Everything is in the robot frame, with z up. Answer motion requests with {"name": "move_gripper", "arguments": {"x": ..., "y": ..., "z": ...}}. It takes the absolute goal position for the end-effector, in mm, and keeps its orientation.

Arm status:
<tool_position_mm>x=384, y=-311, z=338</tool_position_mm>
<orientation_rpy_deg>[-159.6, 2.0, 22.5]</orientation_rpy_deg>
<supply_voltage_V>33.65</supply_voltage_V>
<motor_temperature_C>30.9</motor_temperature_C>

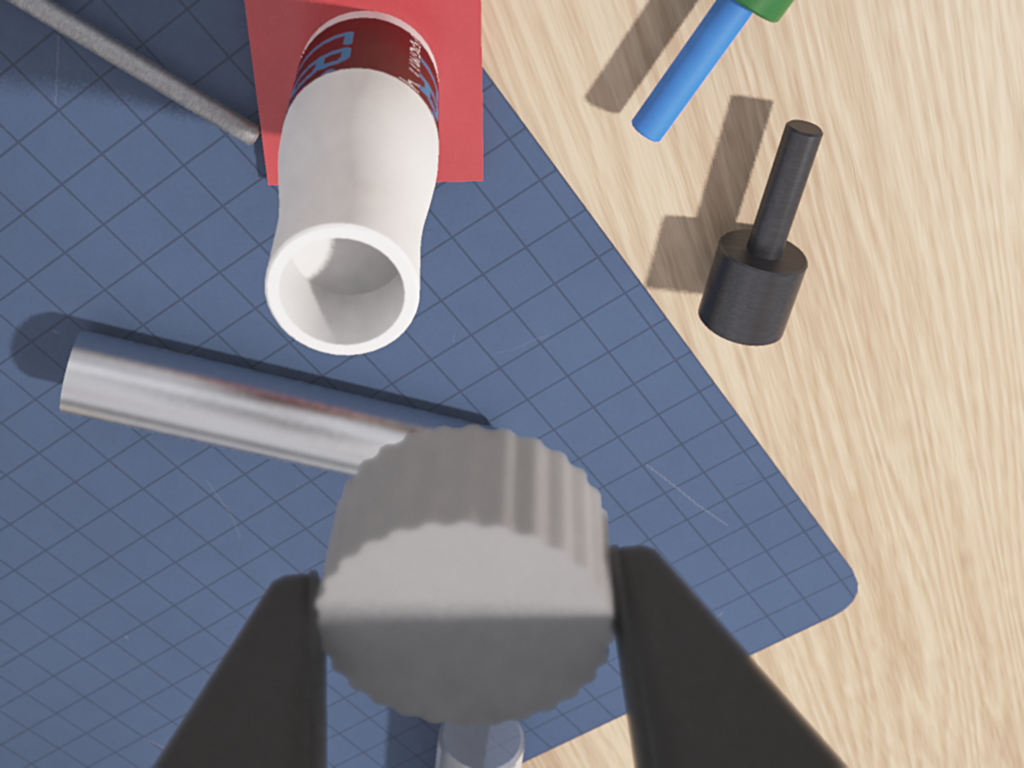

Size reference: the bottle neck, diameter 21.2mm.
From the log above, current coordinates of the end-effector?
x=384, y=-311, z=338
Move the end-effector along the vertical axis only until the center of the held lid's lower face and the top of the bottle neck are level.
{"name": "move_gripper", "arguments": {"x": 384, "y": -311, "z": 284}}
